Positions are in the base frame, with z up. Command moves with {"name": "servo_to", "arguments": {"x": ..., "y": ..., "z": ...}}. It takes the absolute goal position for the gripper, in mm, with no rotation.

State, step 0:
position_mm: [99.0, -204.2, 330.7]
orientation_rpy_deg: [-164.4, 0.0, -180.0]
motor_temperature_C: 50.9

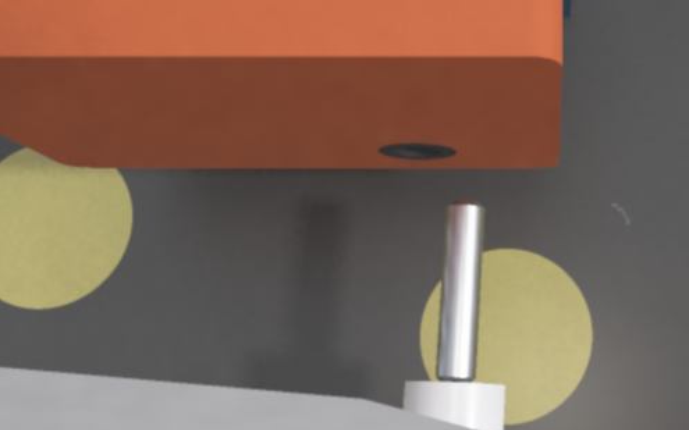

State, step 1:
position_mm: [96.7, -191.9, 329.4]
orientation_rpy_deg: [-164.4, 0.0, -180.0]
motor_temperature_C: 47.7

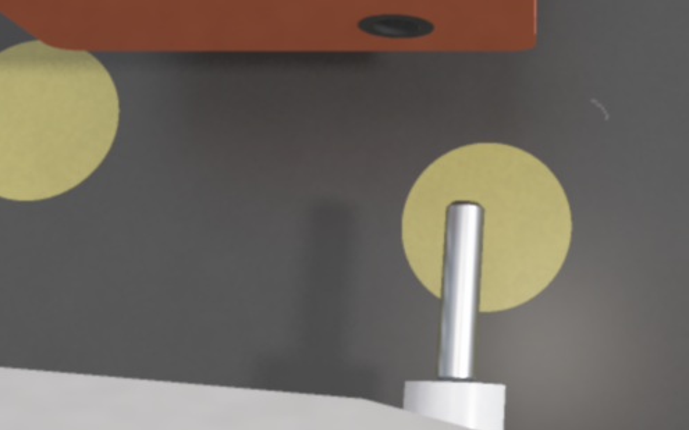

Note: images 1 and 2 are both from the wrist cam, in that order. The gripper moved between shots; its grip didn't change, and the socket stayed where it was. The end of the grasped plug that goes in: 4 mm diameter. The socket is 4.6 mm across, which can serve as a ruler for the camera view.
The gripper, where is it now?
[96.7, -191.9, 329.4]
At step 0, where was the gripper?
[99.0, -204.2, 330.7]
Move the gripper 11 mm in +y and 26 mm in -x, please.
{"name": "servo_to", "arguments": {"x": 70.7, "y": -180.9, "z": 329.4}}
